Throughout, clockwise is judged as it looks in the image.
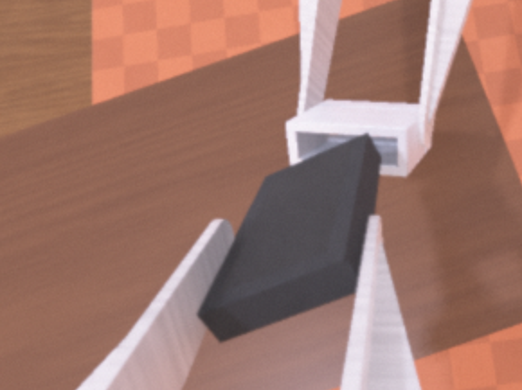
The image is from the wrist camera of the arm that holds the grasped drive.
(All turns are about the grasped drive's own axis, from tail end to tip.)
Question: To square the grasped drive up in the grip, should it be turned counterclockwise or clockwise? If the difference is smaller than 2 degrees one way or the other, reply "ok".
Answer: clockwise

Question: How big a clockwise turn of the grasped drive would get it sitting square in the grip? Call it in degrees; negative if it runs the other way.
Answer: 22.9
